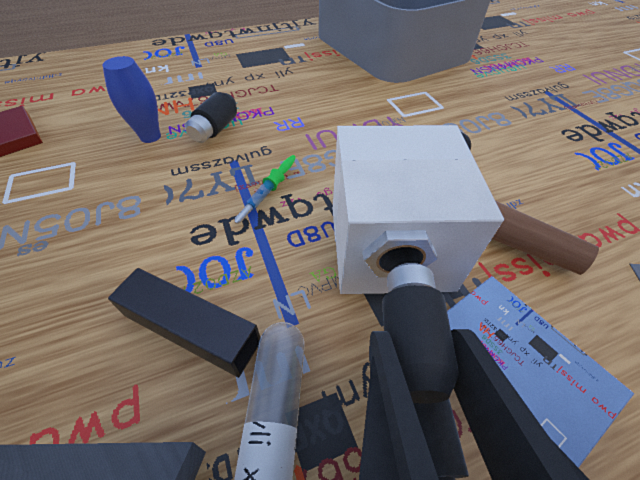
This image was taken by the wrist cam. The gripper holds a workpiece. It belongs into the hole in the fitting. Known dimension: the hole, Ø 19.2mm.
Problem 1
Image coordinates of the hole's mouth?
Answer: x=400, y=260
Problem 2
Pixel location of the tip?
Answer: x=409, y=271
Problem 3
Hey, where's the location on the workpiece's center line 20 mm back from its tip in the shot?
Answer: x=414, y=315
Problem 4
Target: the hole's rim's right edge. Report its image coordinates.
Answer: x=423, y=255
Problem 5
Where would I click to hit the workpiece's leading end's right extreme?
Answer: x=425, y=269
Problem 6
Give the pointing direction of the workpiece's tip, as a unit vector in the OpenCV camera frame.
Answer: [0.06, -0.78, 0.63]
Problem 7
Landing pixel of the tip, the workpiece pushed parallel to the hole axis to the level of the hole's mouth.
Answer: x=406, y=258
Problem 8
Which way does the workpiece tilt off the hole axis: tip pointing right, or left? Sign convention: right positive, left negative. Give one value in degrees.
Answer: +5.1
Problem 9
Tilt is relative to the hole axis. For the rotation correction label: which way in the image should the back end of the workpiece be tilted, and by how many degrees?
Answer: Right, 5.1°
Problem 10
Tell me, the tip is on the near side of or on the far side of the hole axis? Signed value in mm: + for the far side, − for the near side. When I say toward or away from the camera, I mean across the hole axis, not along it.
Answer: -1
